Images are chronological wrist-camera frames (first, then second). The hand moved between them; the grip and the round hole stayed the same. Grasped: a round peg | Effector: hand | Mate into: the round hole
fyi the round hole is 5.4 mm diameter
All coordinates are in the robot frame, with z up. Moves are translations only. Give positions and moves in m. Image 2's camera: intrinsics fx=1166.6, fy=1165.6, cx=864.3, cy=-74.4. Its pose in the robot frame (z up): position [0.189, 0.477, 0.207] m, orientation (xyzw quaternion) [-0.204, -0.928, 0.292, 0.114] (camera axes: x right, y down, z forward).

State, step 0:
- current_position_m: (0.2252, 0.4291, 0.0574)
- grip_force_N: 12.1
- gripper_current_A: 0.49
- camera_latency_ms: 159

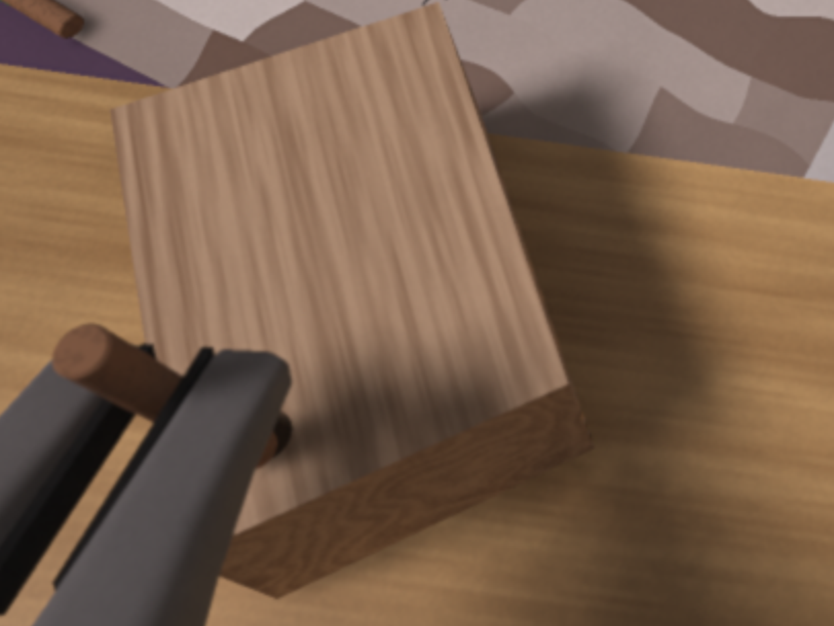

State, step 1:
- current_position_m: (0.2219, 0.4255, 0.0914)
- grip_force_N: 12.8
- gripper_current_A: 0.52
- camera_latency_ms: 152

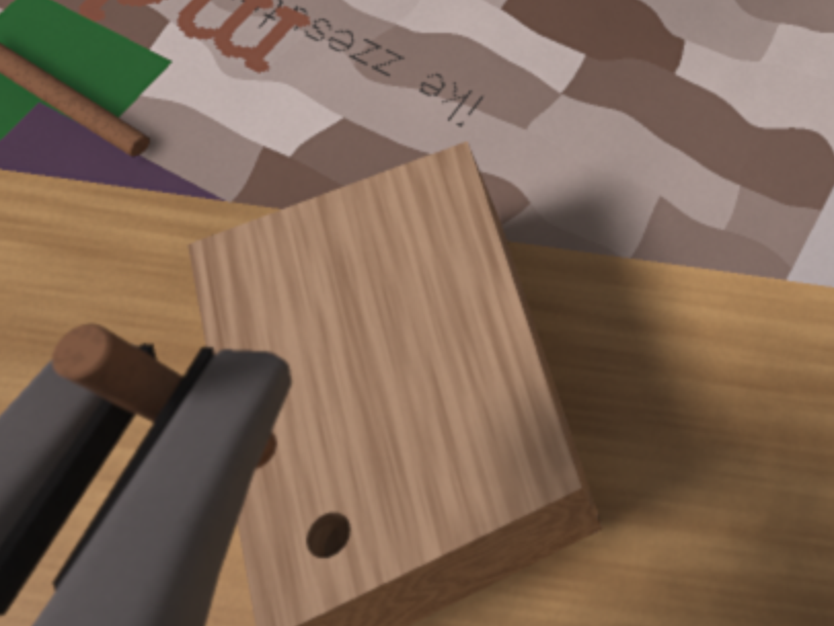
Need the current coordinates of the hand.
(0.2219, 0.4255, 0.0914)
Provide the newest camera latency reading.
152 ms
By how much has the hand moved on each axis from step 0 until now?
(-0.0033, -0.0036, 0.0340)
